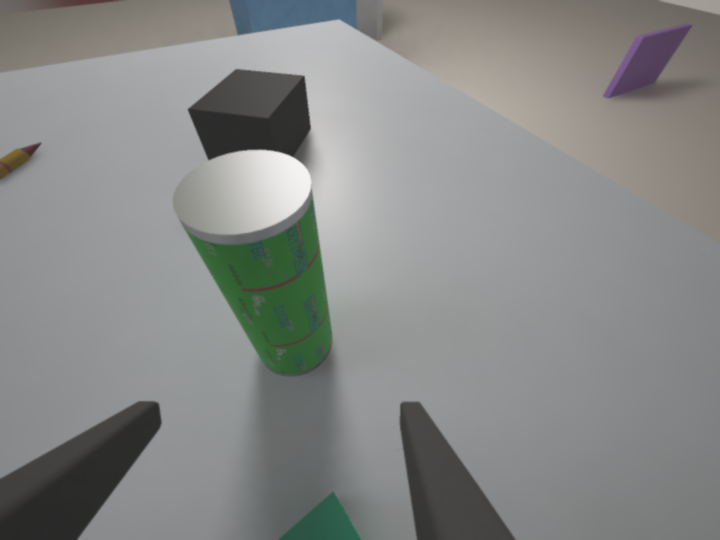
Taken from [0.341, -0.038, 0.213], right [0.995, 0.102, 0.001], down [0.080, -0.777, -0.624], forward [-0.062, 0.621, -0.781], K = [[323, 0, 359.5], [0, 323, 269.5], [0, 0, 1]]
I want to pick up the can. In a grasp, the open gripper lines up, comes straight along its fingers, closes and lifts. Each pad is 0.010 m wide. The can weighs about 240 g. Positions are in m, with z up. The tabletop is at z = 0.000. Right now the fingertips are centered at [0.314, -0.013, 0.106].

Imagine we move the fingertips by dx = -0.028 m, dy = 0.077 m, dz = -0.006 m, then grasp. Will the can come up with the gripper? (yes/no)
yes
